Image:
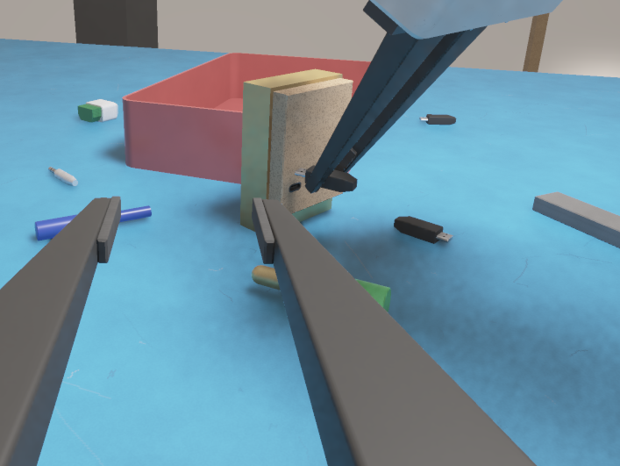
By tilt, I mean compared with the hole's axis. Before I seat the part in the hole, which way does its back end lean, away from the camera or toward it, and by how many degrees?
Away from the camera, by 15.1 degrees.

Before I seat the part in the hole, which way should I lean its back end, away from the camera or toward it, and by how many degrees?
Toward the camera, by 15.1 degrees.

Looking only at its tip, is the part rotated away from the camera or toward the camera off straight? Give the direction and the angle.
Toward the camera, 15.1°

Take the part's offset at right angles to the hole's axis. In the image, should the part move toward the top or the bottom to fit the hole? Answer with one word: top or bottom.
bottom

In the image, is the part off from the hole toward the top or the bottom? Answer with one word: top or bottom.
top

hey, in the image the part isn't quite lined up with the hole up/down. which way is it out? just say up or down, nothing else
up

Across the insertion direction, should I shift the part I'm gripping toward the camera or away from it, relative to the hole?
I should shift it away from the camera.

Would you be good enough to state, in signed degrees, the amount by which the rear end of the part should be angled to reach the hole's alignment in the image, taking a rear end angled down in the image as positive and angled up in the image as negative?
+5.7°

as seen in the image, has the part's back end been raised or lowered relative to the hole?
it's been raised.
